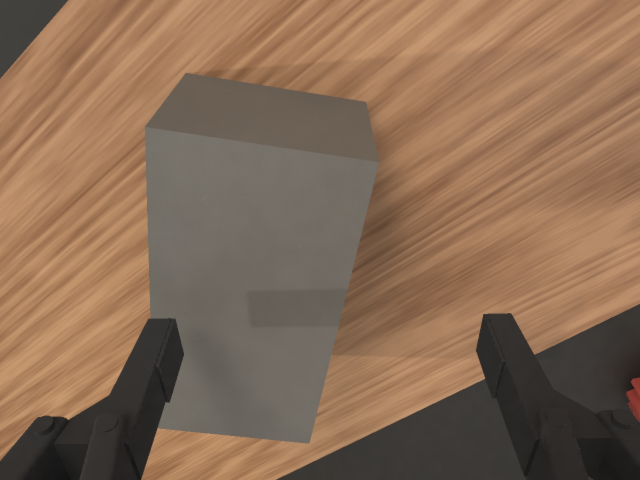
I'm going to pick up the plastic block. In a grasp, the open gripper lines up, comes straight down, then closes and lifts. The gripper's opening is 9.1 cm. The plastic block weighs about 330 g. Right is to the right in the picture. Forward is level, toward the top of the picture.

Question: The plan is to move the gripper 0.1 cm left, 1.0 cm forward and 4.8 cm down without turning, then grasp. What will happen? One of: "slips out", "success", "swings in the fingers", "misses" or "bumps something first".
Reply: bumps something first
